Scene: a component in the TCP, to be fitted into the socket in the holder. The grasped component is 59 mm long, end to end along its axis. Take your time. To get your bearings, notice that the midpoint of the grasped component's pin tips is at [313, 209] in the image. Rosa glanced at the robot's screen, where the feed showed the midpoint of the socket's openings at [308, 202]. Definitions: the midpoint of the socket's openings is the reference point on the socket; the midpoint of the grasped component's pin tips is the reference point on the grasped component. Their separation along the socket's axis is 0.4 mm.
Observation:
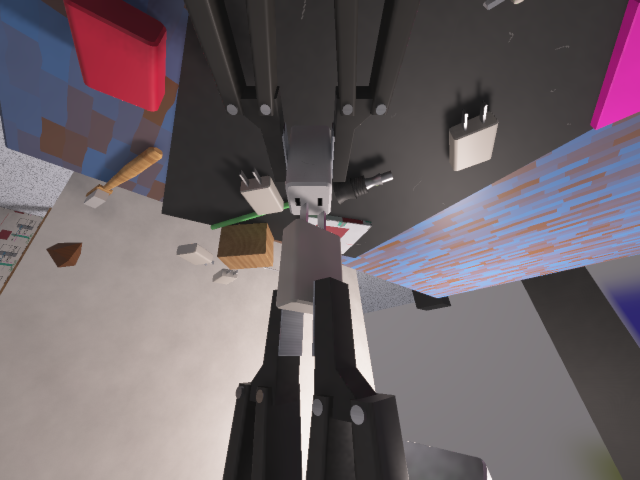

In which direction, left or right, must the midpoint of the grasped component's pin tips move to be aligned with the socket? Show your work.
Tip at [313, 209], socket at [308, 202]
Gap along the axis ≈ 0.4 mm
Pushed straight in, it lands at [313, 208]
Its miss has a component of 4.5 px right
Scale that way ≈ 1.71 px/mm
Offset = 4.5 / 1.71 = 2.6 mm
Answer: Left
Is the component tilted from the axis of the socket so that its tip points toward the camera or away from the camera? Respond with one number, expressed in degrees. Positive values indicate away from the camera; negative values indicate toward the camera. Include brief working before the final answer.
Tip at [313, 209]
50 mm back along its center line: [311, 290]
If it were straight, that would be at [311, 291]
The difference has a component of 1.0 px toward the camera
At about 0.55 px/mm, that's 1.0 / 0.55 = 1.8 mm
Its rear end leans asin(1.8 / 50) = 2° that way, so its tip points away from the camera
Answer: +2
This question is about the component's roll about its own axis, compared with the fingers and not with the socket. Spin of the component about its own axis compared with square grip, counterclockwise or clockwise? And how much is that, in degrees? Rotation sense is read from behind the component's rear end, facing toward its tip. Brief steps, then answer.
Across its tip, its midline runs from [303, 204] to [322, 213]
Square in the fingers, that would run from [305, 203] to [320, 214]
So it's rolled about 12° counterclockwise
Answer: Counterclockwise, 12°
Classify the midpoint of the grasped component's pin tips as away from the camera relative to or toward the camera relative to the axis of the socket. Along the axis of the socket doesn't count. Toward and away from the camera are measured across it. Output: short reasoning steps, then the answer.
Tip at [313, 209], socket at [308, 202]
Gap along the axis ≈ 0.4 mm
Pushed straight in, it lands at [313, 208]
Its miss has a component of 6.3 px away from the camera
Scale that way ≈ 1.03 px/mm
Offset = 6.3 / 1.03 = 6.1 mm
Answer: Away
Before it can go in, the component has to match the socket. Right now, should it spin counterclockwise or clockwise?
counterclockwise
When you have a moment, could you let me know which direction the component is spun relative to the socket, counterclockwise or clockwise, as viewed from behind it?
Clockwise
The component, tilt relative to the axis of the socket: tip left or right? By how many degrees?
0°
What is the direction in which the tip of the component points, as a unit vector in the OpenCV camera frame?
[0.00, -0.86, 0.50]
